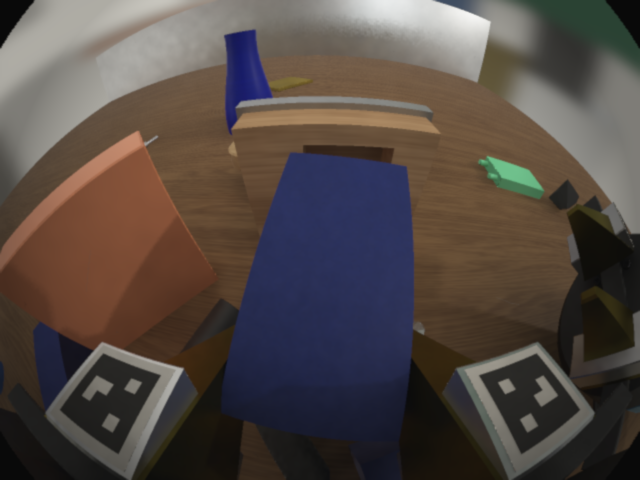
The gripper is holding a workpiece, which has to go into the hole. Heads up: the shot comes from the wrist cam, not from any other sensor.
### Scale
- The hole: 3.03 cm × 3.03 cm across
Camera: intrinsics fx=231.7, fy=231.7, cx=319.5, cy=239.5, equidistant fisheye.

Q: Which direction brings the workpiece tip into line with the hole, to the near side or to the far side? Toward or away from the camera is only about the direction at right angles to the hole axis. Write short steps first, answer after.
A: Tip at (344, 195), hole at (346, 182)
Gap along the axis ≈ 15.4 mm
Pushed straight in, it lands at (341, 166)
Its miss has a component of 16.0 px to the near side
Scale that way ≈ 2.27 px/mm
Offset = 16.0 / 2.27 = 7.0 mm
Answer: far side
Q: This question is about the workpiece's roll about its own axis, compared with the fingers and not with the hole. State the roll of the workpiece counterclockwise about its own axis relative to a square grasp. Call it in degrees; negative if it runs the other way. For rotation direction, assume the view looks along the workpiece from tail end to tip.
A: +1
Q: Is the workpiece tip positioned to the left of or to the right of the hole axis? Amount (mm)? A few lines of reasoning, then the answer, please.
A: Tip at (344, 195), hole at (346, 182)
Gap along the axis ≈ 15.4 mm
Pushed straight in, it lands at (341, 166)
Its miss has a component of 3.3 px left
Scale that way ≈ 2.82 px/mm
Offset = 3.3 / 2.82 = 1.2 mm
Answer: left, 1.2 mm
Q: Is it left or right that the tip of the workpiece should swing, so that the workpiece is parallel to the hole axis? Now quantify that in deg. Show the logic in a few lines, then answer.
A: Tip at (344, 195)
50 mm back along its center line: (316, 380)
If it were straight, that would be at (359, 383)
The difference has a component of 46.5 px left
At about 5.05 px/mm, that's 46.5 / 5.05 = 9.2 mm
Its tail end leans asin(9.2 / 50) = 11° that way, so its tip points right
Answer: left, 11 degrees
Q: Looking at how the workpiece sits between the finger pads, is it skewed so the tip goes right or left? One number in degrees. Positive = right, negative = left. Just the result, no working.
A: +9
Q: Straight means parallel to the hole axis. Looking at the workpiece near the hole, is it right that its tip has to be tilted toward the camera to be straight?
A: No
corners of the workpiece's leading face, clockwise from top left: (290, 152), (406, 166), (383, 228), (299, 217)
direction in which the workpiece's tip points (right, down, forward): [0.16, -0.86, 0.48]
